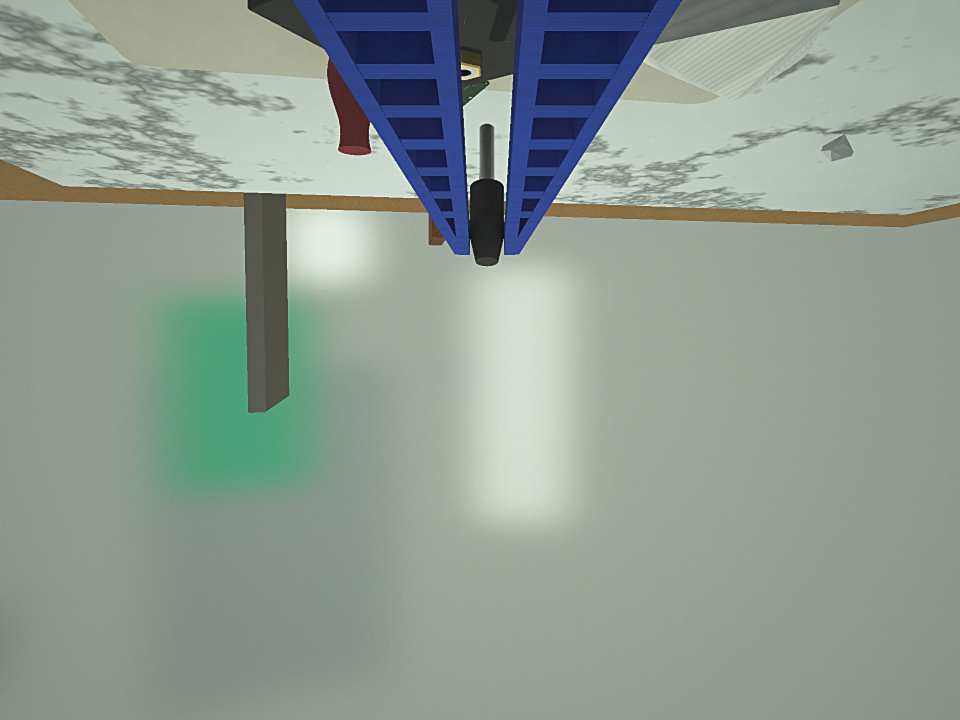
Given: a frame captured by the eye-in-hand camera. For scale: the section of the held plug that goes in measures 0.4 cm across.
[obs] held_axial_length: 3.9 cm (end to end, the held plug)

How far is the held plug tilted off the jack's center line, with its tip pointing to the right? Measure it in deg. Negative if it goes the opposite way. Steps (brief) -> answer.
Tip at x=486, y=126
30 mm back along its center line: x=486, y=230
If it were straight, that would be at x=486, y=240
The difference has a component of 0.6 px to the left
At about 3.83 px/mm, that's 0.6 / 3.83 = 0.2 mm
Its rear end leans asin(0.2 / 30) = 0° that way
So: 0
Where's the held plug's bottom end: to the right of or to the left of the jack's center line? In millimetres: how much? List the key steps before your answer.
Tip at x=486, y=126, jack at x=463, y=72
Gap along the axis ≈ 13.3 mm
Pushed straight in, it lands at x=486, y=75
Its miss has a component of 23.6 px to the right
Scale that way ≈ 3.8 px/mm
Offset = 23.6 / 3.8 = 6.2 mm
So: right, 6.2 mm
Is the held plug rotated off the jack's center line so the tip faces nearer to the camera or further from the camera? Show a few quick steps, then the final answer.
If it were straight, the held plug would be seen about 72° from end-on
It's seen about 55° from end-on
Its rear end leans 72 - 55 = 17° nearer to the camera, so its tip points further from the camera
So: further
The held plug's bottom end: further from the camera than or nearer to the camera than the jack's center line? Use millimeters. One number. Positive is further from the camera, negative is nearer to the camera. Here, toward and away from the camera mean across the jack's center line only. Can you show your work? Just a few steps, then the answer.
Tip at x=486, y=126, jack at x=463, y=72
Gap along the axis ≈ 13.3 mm
Pushed straight in, it lands at x=486, y=75
Its miss has a component of 2.5 px further from the camera
Scale that way ≈ 1.61 px/mm
Offset = 2.5 / 1.61 = 1.6 mm
So: 1.6
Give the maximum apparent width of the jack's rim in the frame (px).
16 px
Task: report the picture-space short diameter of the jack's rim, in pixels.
7 px
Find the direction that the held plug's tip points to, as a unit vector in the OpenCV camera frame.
[0.00, -0.97, 0.24]
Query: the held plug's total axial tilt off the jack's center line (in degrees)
17 degrees
